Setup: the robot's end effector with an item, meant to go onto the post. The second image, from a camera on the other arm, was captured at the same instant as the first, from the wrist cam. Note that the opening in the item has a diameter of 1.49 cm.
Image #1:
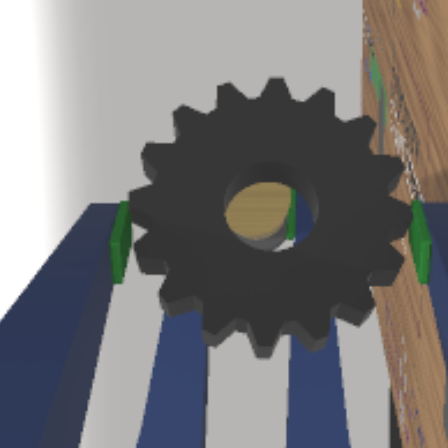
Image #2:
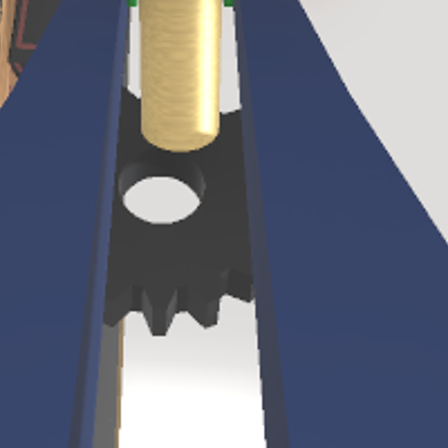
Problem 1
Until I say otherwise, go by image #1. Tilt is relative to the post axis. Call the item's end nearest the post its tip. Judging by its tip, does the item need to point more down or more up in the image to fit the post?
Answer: up

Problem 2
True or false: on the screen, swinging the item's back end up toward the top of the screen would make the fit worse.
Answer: True

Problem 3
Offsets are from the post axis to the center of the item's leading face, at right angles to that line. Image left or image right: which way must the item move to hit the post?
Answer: Image left

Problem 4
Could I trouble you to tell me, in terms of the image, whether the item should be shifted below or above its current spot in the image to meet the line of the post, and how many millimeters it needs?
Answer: Above, 5 mm

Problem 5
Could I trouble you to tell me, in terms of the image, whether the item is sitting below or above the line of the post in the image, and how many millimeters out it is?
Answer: Below, 5 mm

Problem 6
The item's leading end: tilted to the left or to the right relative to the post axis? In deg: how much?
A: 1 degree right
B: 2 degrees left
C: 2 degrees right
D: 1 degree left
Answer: B

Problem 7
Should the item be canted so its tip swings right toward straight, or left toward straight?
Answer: Right
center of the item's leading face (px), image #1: (268, 224)
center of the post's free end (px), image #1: (252, 196)
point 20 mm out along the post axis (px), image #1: (249, 190)
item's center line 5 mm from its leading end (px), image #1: (270, 214)
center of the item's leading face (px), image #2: (161, 184)
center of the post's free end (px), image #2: (180, 126)
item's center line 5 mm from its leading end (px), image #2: (161, 200)
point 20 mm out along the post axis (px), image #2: (179, 215)
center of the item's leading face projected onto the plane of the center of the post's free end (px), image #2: (161, 144)
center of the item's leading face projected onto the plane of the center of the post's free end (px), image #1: (268, 225)

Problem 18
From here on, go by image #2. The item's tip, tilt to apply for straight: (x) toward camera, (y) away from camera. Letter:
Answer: y

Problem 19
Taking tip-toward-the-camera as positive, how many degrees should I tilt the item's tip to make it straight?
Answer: -17 degrees
